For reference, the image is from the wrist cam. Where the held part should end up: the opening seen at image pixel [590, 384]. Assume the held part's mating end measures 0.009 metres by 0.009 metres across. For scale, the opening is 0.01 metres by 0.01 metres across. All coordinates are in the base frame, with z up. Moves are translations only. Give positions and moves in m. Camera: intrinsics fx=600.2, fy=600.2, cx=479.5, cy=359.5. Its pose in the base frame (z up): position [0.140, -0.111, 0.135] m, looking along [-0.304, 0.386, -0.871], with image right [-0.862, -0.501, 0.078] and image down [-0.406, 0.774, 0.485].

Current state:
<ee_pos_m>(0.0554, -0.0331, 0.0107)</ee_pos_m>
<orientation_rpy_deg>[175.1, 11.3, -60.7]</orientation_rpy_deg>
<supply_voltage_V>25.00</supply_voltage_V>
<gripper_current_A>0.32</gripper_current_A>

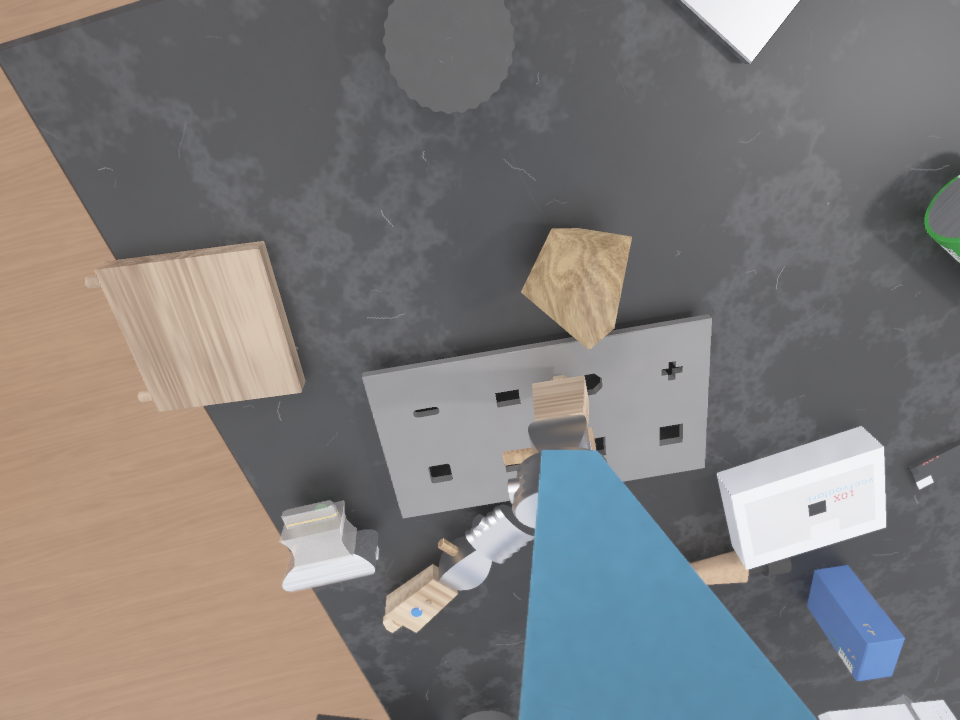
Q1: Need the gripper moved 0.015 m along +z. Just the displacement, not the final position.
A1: (0.0000, 0.0000, 0.0150)
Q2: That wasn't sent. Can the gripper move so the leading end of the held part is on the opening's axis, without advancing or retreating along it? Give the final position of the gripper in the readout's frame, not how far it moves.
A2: (0.0442, -0.0384, 0.0107)
